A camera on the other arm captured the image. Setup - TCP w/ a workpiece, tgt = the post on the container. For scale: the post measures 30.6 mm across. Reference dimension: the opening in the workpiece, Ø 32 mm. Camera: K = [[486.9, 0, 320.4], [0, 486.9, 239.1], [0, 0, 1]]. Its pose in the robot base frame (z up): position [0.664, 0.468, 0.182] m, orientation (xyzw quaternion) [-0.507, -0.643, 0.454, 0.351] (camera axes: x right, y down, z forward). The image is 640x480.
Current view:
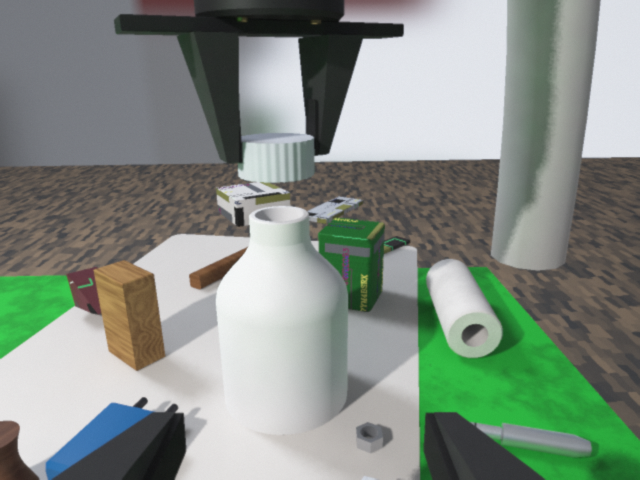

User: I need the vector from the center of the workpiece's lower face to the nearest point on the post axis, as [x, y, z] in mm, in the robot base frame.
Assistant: [-0.3, 0.4, 0.0]

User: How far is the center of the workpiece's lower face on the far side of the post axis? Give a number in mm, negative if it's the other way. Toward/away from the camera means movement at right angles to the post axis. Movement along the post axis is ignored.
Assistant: -0.1

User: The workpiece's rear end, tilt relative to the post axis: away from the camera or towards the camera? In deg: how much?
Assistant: 0.3 degrees away

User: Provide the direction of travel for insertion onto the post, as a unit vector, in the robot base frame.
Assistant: [0.00, 0.00, -1.00]

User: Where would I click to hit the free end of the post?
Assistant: [279, 214]

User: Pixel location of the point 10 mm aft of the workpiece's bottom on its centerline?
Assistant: [275, 154]

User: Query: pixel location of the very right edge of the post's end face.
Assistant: [307, 213]

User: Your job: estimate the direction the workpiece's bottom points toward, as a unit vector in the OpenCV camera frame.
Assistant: [0.01, 0.94, 0.34]

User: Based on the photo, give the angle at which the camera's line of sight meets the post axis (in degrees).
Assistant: 73.2

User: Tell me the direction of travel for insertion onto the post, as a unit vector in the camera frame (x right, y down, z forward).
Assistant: [0.01, 0.94, 0.34]

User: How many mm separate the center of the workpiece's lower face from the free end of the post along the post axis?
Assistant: 20.8 mm

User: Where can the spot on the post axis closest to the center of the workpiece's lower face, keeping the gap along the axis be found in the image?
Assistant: [277, 174]

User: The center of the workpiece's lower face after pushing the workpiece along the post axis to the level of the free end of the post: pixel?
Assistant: [278, 214]

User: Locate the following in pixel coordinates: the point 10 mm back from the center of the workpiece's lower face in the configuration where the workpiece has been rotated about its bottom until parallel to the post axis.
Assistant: [275, 154]
